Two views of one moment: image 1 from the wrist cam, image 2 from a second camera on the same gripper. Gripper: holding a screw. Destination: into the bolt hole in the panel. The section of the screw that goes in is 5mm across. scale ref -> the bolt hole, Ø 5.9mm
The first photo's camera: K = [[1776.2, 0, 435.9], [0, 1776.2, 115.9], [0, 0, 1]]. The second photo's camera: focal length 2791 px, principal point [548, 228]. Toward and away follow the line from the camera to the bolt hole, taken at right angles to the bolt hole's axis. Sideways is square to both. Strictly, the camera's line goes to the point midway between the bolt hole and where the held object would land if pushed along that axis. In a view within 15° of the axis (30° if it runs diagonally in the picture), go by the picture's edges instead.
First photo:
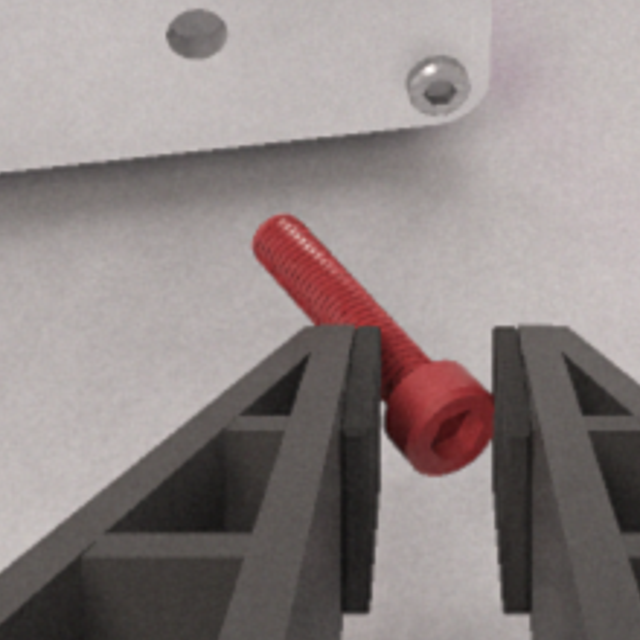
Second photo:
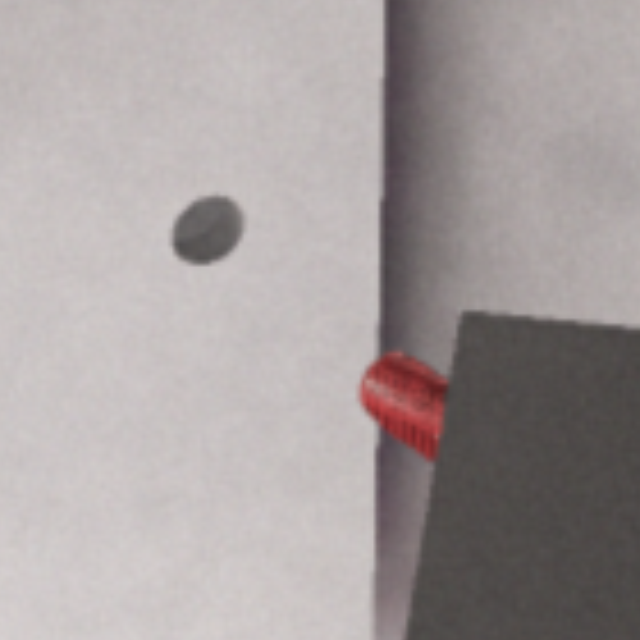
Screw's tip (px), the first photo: [276, 238]
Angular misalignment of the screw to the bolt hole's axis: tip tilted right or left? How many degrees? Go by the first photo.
21 degrees left
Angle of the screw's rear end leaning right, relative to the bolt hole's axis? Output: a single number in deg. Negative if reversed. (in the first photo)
21
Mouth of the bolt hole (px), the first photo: [197, 34]
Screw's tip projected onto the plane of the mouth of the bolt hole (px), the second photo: [215, 174]
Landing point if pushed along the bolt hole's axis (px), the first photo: [245, 35]
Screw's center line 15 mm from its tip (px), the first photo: [361, 331]
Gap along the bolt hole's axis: 30.2 mm
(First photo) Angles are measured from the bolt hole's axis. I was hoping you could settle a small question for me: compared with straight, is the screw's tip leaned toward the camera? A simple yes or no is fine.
No
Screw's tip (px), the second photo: [393, 388]
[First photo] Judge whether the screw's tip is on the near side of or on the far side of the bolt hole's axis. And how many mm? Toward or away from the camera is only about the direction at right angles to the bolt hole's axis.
0.8 mm to the far side
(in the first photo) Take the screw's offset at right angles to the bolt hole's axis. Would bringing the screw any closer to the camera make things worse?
No
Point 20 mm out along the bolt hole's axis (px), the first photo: [212, 162]
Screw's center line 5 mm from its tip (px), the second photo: [417, 405]
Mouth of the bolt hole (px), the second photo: [208, 230]
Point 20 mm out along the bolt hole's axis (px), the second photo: [319, 369]
